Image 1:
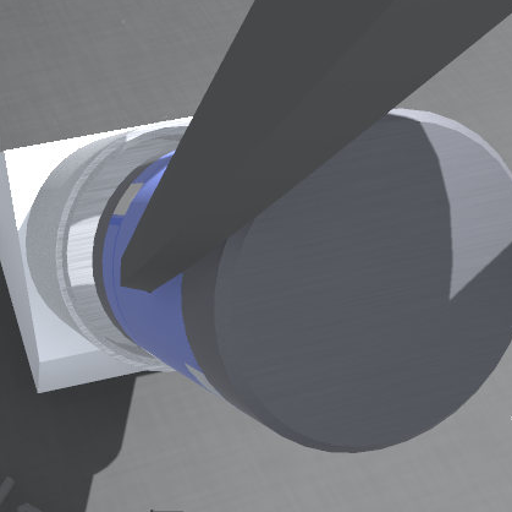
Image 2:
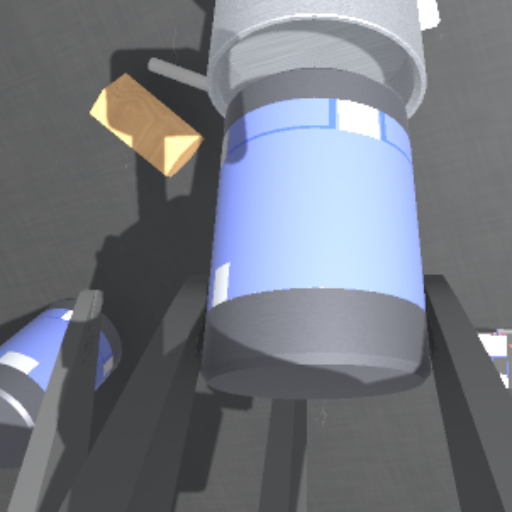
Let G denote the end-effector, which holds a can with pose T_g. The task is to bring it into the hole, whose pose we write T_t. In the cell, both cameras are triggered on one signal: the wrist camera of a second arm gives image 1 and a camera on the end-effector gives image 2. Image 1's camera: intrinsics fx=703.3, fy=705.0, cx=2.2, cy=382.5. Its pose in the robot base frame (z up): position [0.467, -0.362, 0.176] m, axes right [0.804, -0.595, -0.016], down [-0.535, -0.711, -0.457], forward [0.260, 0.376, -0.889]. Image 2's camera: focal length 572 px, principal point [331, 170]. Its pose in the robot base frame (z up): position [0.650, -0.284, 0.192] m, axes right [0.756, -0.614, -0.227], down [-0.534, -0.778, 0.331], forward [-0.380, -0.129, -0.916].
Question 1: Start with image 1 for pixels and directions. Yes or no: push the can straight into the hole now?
Yes. It's lined up and straight, so push it straight in.
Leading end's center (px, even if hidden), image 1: [192, 254]
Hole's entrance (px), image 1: [177, 251]
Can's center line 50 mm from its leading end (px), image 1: [283, 272]
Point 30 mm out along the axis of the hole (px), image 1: [220, 259]
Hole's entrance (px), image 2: [316, 93]
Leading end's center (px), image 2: [316, 121]
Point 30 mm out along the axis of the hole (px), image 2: [316, 169]
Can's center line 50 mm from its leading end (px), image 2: [316, 264]
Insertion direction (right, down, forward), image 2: [-0.01, -0.87, 0.49]
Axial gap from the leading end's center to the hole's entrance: 11 mm
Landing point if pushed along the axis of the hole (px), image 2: [316, 93]
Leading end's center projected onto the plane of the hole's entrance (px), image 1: [177, 251]
